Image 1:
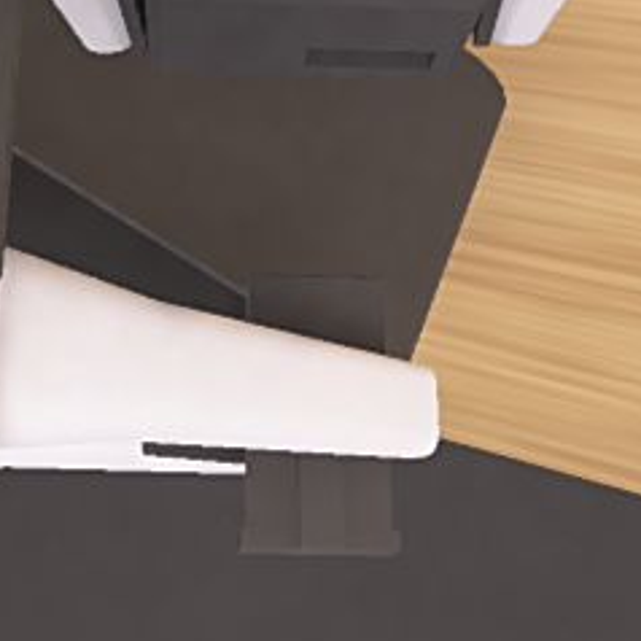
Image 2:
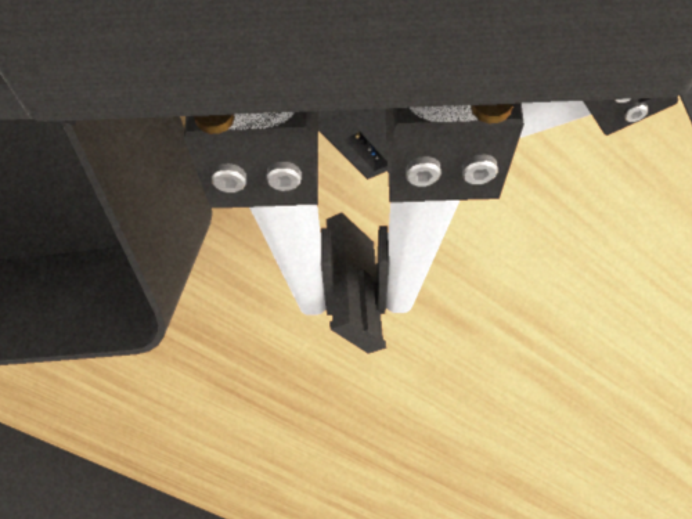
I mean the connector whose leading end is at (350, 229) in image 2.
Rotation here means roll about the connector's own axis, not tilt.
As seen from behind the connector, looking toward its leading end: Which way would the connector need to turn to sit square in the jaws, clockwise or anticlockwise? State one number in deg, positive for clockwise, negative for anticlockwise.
30.6

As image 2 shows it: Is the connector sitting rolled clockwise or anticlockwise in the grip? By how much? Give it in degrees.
30.6 degrees anticlockwise
